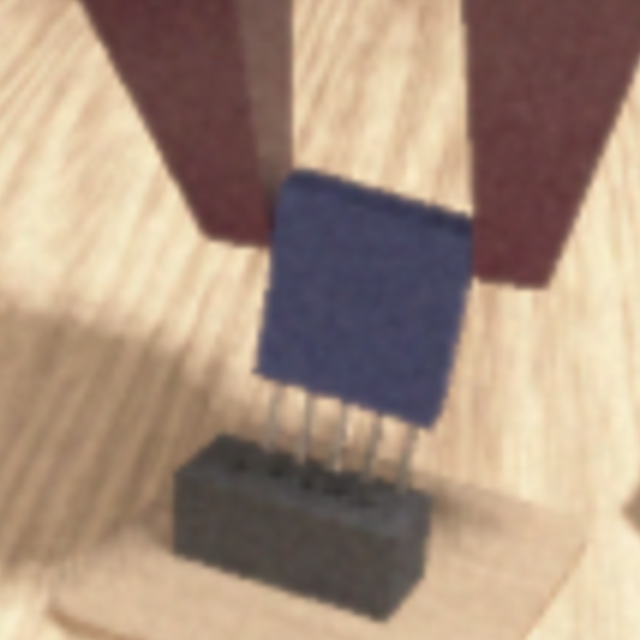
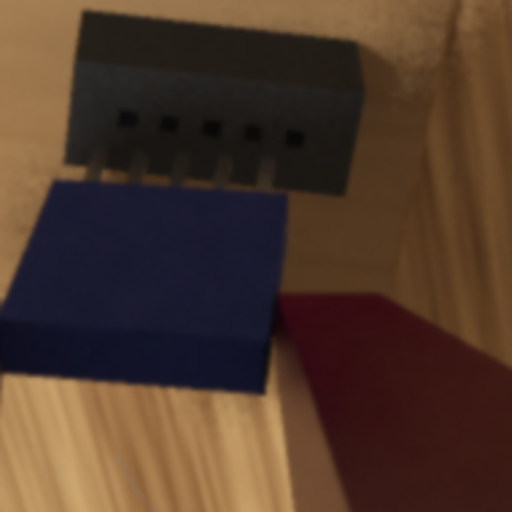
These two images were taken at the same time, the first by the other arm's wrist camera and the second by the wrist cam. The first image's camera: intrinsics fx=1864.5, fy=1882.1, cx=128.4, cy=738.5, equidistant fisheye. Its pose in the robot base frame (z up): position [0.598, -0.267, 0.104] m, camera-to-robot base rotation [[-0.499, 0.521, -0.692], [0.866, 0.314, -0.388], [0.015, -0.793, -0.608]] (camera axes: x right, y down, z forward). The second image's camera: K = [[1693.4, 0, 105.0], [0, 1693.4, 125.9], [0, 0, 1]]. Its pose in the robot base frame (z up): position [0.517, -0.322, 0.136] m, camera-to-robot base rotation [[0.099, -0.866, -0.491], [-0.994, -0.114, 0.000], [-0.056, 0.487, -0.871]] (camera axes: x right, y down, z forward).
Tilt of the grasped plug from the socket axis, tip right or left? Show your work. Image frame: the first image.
Tip at (333, 469)
30 mm back along its center line: (383, 199)
If it were straight, that would be at (355, 185)
The difference has a component of 28.7 px right
At about 10.91 px/mm, that's 28.7 / 10.91 = 2.6 mm
Its back end leans asin(2.6 / 30) = 5° that way, so its tip points left
Final answer: Left

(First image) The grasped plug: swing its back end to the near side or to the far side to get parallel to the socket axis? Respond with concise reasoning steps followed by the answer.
Tip at (333, 469)
30 mm back along its center line: (383, 199)
If it were straight, that would be at (355, 185)
The difference has a component of 9.3 px to the near side
At about 3.8 px/mm, that's 9.3 / 3.8 = 2.4 mm
Its back end leans asin(2.4 / 30) = 5° that way, so its tip points to the far side
Final answer: Far side

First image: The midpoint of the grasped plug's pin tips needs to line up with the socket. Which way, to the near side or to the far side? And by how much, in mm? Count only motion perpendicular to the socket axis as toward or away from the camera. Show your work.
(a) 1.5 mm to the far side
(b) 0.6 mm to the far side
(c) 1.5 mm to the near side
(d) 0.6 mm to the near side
The first image: tip at (333, 469), socket at (304, 482)
The second image: tip at (183, 158), socket at (211, 130)
Let g be the gap along the axis, d the offset away from the first image's camera, and s the offset to the right in the first image
s ≈ 2.8 mm
In the first image it looks 1.6 mm out along the axis: 0.87 g + 0.49 d = 1.6
In the second image it looks 2.4 mm out along the axis: 0.49 g + 0.84 d + 0.23 s = 2.4
Solving: g = 1.0 mm, d = 1.5 mm
Final answer: c

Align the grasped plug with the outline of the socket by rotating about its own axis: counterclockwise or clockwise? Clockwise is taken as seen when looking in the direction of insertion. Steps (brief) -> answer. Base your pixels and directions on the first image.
Across its tip, its midline runs from (263, 446) to (404, 492)
Matched to the socket, that would run from (267, 442) to (401, 496)
So it's rolled about 7° counterclockwise
Final answer: Clockwise
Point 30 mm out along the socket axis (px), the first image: (324, 198)
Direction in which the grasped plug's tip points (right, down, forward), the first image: [-0.09, 0.73, 0.68]
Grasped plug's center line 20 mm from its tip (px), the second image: (150, 282)
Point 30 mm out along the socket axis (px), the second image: (211, 346)
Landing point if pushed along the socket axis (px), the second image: (184, 152)
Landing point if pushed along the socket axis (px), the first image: (333, 477)
